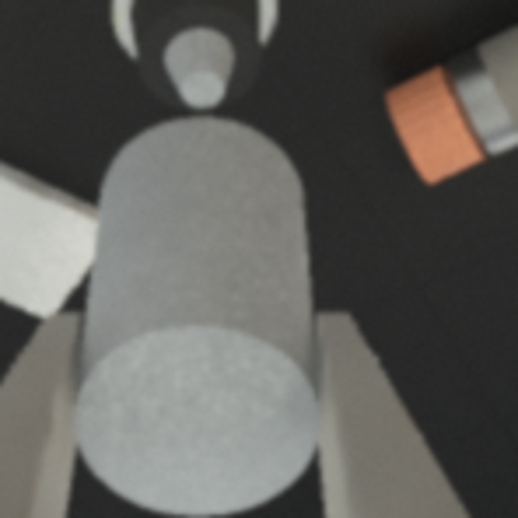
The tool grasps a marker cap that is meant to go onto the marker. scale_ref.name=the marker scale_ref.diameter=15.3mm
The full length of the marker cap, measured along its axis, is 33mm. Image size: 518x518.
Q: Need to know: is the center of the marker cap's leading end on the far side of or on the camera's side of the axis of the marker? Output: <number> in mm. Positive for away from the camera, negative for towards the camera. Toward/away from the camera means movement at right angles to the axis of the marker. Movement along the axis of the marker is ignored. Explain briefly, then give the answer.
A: Leading end at [201, 204], marker at [202, 89]
Gap along the axis ≈ 22.4 mm
Pushed straight on, it lands at [191, 79]
Its miss has a component of 11.2 px towards the camera
Scale that way ≈ 7.88 px/mm
Offset = 11.2 / 7.88 = 1.4 mm
Final answer: -1.4

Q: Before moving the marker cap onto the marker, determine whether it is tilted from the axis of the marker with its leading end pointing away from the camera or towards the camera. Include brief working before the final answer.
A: If it were straight, the marker cap would be seen about 37° from end-on
It's seen about 32° from end-on
Its rear end leans 37 - 32 = 5° towards the camera, so its leading end points away from the camera
Final answer: Away

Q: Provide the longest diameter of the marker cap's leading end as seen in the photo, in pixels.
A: 201

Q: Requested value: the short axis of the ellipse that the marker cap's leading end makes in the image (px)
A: 171

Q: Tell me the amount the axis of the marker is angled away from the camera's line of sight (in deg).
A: 33

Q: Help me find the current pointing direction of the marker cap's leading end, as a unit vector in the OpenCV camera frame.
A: [0.00, -0.55, 0.84]
